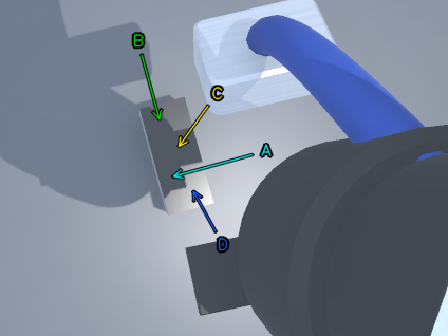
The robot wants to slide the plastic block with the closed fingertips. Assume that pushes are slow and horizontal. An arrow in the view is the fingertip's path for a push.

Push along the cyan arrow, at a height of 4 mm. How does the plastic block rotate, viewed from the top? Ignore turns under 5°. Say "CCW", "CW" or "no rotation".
CW

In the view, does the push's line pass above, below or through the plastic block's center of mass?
Below it

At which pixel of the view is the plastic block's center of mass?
(174, 156)

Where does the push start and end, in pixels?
From (252, 154) to (173, 176)
